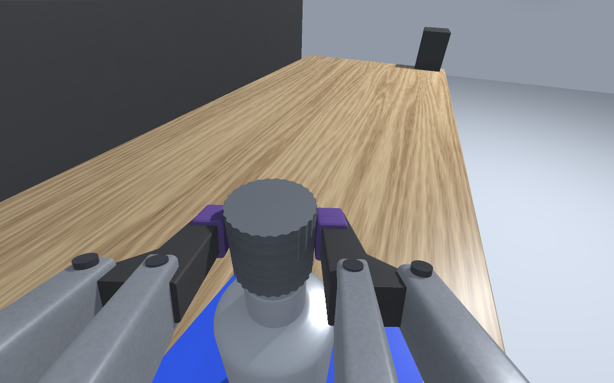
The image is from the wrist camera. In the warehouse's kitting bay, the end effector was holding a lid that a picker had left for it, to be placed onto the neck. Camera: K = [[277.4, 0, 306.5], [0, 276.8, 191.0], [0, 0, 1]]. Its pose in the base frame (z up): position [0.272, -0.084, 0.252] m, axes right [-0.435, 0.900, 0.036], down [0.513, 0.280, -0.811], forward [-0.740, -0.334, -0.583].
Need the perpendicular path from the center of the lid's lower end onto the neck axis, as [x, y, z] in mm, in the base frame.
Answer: [-0.1, 0.1, 0.0]

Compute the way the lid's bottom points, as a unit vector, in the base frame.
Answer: [0.00, 0.00, -1.00]

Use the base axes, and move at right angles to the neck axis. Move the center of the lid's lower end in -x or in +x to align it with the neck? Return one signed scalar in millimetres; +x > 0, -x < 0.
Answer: -0.1

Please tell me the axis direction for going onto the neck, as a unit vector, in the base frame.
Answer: [0.00, 0.00, -1.00]
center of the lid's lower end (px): [273, 262]
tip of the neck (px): [274, 272]
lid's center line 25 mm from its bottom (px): [271, 210]
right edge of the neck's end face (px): [305, 270]
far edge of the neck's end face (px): [273, 249]
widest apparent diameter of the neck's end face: 62 px
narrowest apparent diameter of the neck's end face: 50 px
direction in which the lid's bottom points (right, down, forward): [-0.04, 0.81, 0.58]
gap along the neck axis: 6.1 mm
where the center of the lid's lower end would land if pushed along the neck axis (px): [274, 272]
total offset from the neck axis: 0.2 mm
